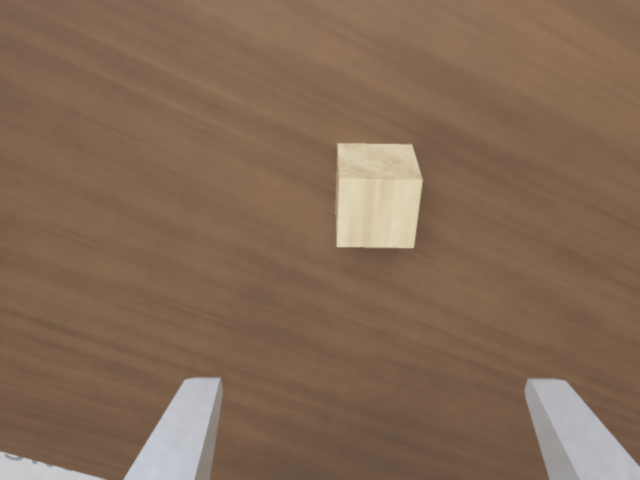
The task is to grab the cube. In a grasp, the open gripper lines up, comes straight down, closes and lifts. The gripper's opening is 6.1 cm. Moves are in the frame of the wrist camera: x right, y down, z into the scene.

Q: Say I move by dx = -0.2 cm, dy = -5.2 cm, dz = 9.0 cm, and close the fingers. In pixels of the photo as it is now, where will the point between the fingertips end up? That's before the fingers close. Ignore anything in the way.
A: (343, 176)

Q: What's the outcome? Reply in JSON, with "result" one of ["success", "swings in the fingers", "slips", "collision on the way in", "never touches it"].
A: {"result": "success"}

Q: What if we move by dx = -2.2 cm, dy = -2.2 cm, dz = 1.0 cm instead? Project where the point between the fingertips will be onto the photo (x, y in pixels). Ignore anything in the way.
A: (270, 272)

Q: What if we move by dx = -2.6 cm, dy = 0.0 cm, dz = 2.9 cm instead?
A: (259, 354)

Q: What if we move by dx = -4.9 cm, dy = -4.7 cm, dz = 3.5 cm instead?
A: (175, 168)

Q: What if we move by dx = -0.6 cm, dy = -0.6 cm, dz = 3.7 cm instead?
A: (338, 324)

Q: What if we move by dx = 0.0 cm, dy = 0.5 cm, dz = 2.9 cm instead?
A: (362, 375)

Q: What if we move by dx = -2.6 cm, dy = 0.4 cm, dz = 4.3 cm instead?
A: (263, 358)

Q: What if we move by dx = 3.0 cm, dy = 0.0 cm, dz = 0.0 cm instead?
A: (521, 383)
